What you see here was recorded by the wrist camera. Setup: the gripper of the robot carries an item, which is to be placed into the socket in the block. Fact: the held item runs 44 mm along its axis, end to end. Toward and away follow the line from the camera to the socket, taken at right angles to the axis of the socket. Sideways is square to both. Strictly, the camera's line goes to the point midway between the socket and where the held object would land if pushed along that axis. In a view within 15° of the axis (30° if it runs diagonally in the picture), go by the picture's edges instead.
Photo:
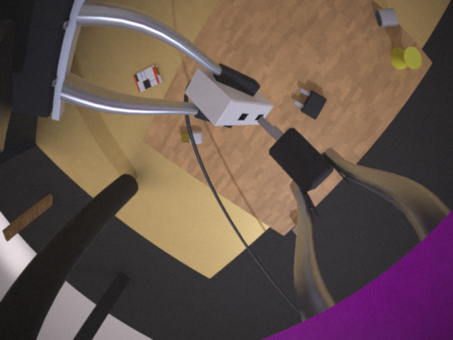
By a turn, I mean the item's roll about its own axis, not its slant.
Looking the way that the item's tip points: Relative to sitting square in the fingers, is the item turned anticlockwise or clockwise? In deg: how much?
anticlockwise, 1.2 deg
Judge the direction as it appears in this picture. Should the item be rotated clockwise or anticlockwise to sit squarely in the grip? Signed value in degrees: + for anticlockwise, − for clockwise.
-1.2
